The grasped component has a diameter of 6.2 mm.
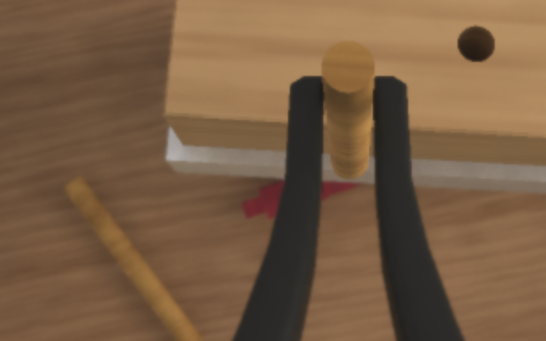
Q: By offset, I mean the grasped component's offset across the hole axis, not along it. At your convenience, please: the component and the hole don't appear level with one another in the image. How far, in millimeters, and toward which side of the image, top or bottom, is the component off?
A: Toward the bottom, 21.1 mm
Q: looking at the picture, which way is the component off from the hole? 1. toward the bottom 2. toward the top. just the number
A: 1
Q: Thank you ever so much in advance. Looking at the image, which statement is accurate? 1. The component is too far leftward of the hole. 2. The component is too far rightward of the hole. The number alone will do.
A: 1
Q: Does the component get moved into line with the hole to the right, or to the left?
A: right
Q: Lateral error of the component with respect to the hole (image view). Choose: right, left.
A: Left
